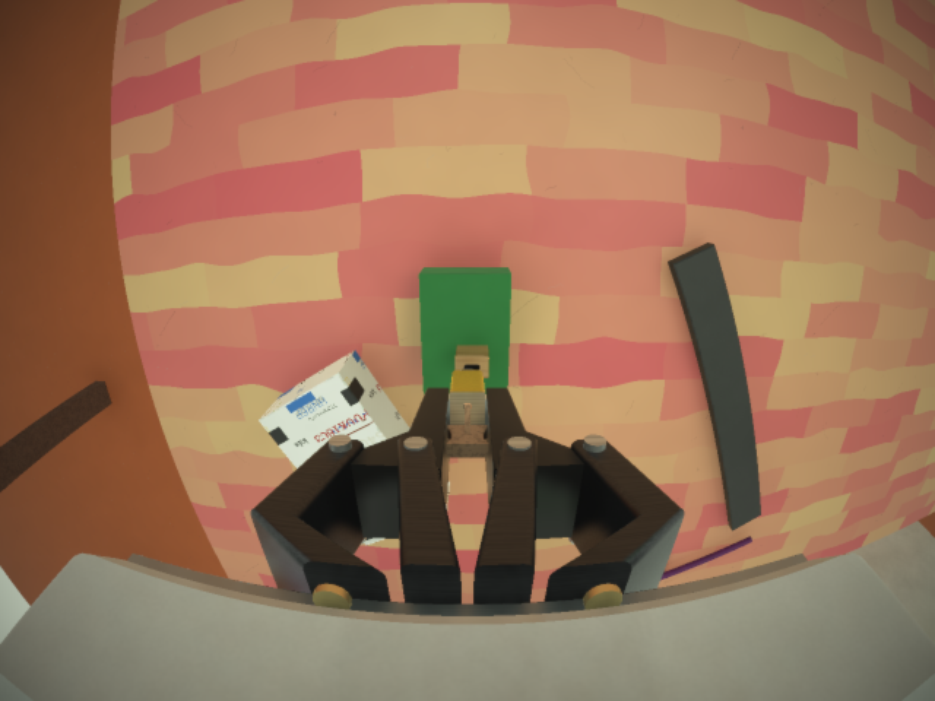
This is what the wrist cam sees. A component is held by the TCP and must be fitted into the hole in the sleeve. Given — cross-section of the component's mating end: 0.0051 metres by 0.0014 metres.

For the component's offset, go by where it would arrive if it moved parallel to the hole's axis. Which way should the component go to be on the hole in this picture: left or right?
right
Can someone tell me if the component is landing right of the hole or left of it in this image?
It's landing left of it.
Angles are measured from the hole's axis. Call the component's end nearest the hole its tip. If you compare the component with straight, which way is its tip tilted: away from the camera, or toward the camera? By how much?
Away from the camera, 8 degrees
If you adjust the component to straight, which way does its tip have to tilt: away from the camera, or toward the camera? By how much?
Toward the camera, 8 degrees
